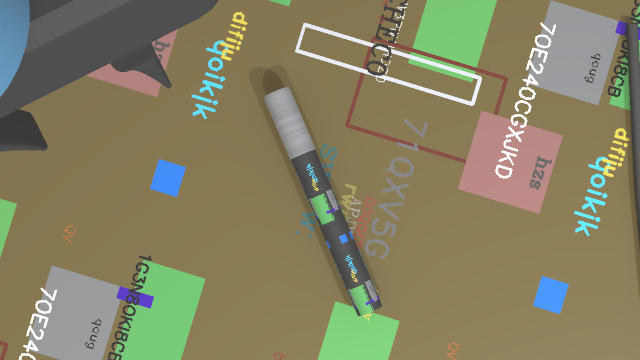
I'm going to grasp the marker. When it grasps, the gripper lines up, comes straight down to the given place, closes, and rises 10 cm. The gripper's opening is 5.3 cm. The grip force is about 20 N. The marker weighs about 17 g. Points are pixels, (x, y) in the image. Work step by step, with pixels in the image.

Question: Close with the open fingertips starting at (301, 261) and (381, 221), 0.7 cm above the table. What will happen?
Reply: Way in: clear.
The fingers overlap it by 0.9 cm from their tips.
Width at the pads: 1.6 cm
Once gripped, the pads press on it head-on.
Weight: about 17 g
Center of mass: (322, 200), 2.6 cm horizontally from the middle of where it's gripped
The pads can hold that.
Answer: It's held firmly, and lifts cleanly.
